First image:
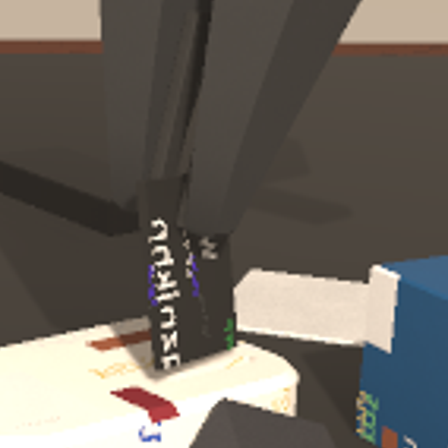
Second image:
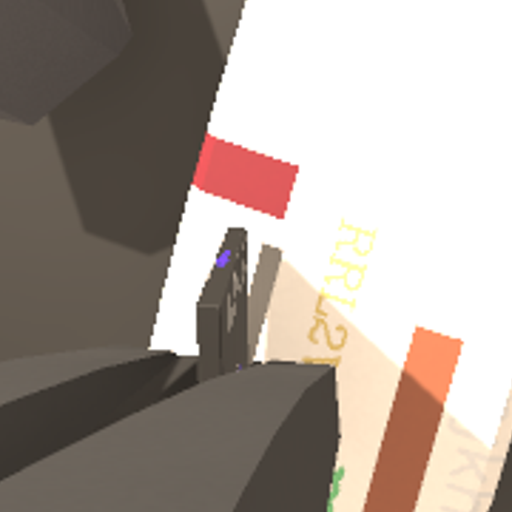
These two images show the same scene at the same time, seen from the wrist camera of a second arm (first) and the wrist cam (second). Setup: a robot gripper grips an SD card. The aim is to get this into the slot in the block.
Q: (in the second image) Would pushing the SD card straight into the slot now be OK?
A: Not yet. Swing the SD card's tail end 12.6° left and 5.1° toward the top of the picture, pivoting on its leading end. Roll it 15.4° clockwise, as seen from its tail end. Move the SD card 2.1 mm toward the bottom of the picture. Then push it straight in.
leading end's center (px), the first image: (197, 358)
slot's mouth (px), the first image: (203, 369)
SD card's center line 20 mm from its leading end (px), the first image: (186, 244)
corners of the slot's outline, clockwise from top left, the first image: (146, 380), (249, 355), (259, 359), (155, 385)
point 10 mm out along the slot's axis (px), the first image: (206, 316)
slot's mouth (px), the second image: (245, 350)
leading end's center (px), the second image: (238, 336)
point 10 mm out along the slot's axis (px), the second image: (217, 370)
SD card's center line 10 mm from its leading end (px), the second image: (231, 364)
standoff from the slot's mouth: 2.7 mm
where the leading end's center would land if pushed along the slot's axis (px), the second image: (245, 331)
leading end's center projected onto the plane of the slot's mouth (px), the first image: (197, 372)
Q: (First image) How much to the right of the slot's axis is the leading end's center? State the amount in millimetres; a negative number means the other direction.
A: -1.2
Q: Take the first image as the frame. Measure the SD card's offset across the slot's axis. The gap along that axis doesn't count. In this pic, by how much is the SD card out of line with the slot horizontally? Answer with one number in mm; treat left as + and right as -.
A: +1.2 mm
